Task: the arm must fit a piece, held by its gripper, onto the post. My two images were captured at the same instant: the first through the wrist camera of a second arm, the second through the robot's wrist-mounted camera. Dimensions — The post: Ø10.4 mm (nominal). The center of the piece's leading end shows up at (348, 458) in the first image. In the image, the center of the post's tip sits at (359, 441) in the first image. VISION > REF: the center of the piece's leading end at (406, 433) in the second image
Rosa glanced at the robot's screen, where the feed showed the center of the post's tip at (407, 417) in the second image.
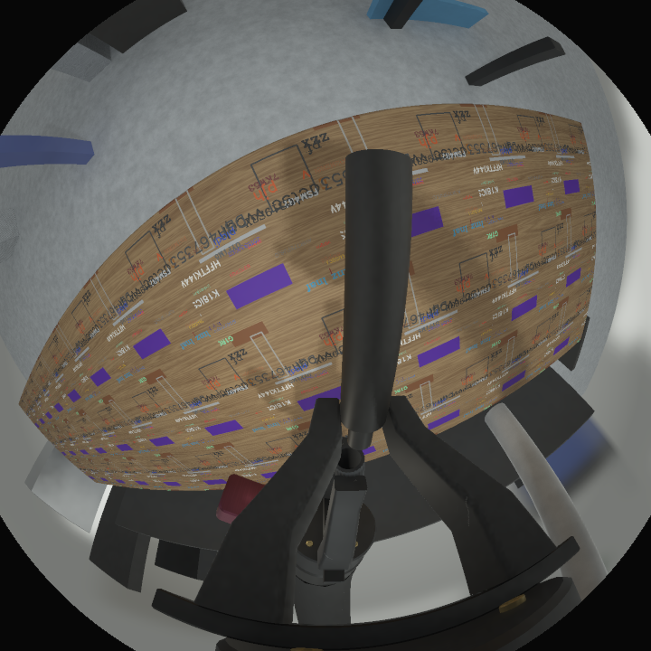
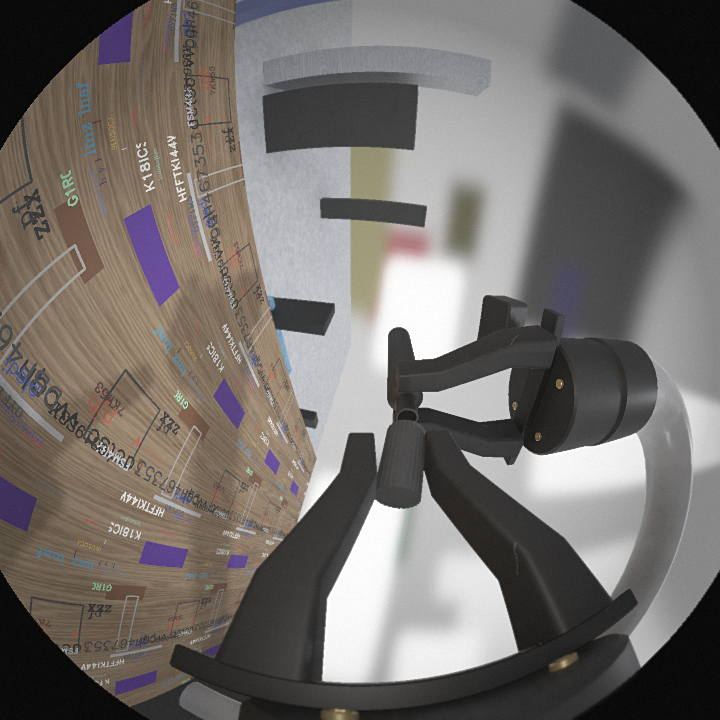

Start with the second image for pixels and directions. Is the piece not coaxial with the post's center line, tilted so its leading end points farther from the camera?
No
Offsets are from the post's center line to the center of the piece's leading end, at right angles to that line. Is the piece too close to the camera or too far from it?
Too close
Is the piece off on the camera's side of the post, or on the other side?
the camera's side
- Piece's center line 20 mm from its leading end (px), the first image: (349, 473)
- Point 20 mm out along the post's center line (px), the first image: (355, 465)
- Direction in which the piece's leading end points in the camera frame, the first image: [-0.12, -0.86, -0.51]
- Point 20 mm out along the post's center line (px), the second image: (409, 449)
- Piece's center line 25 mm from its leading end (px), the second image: (398, 488)
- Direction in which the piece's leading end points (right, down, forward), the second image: [0.23, -0.52, 0.82]
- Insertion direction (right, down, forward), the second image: [0.10, -0.43, 0.90]
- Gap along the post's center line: 1.48 cm
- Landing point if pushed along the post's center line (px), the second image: (404, 411)
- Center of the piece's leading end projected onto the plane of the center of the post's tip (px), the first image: (350, 439)
